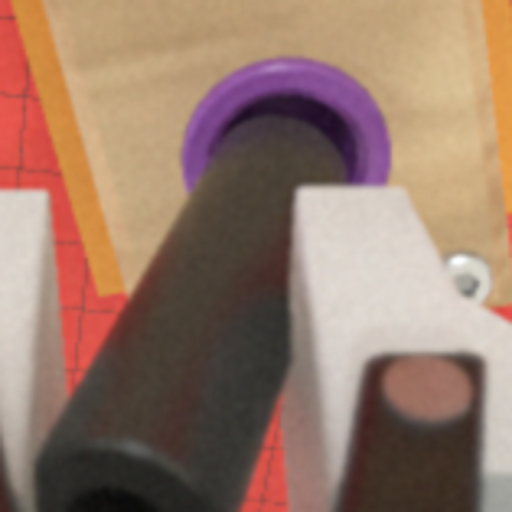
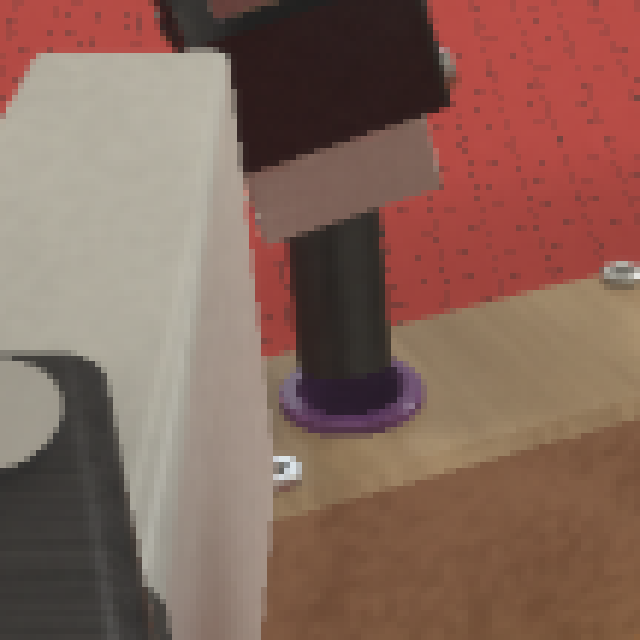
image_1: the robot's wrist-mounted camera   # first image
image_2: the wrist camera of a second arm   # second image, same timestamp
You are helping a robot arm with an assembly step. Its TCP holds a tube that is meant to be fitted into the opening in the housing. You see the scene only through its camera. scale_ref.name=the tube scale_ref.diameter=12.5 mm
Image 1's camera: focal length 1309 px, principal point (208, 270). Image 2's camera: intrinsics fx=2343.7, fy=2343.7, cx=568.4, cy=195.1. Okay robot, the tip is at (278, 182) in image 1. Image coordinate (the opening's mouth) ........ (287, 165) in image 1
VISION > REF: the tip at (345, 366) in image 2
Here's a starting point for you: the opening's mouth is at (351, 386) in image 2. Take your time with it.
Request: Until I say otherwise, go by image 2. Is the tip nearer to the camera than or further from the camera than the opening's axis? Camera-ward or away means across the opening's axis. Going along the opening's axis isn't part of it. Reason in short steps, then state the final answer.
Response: Image 2: tip at (345, 366), opening at (351, 386)
Image 1: tip at (278, 182), opening at (287, 165)
Let g be the gap along the axis, d the offset away from image 2's camera, and s the offset to the right in image 2
s ≈ -0.6 mm
In image 2 it looks 2.8 mm out along the axis: 0.87 g + 0.5 d = 2.8
In image 1 it looks -1.1 mm across the axis (right is positive): -0.93 d + 0.37 s = -1.1
Solving: g = 2.7 mm, d = 0.9 mm
So: further
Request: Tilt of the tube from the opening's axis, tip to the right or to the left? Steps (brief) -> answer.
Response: Tip at (345, 366)
10 mm back along its center line: (339, 292)
If it were straight, that would be at (342, 299)
The difference has a component of 2.9 px to the left
At about 7.66 px/mm, that's 2.9 / 7.66 = 0.4 mm
Its tail end leans asin(0.4 / 10) = 2° that way, so its tip points to the right
So: right
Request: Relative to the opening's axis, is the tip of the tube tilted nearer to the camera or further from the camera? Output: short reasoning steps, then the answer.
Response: If it were straight, the tube would be seen about 61° from end-on
It's seen about 76° from end-on
Its tail end leans 76 - 61 = 15° further from the camera, so its tip points nearer to the camera
So: nearer
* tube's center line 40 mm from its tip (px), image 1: (159, 442)
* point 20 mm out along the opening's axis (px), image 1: (308, 272)
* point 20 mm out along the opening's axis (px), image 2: (345, 251)
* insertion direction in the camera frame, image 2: [0.00, 0.90, 0.43]
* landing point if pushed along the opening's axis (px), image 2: (346, 383)
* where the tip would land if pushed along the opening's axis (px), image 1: (275, 169)
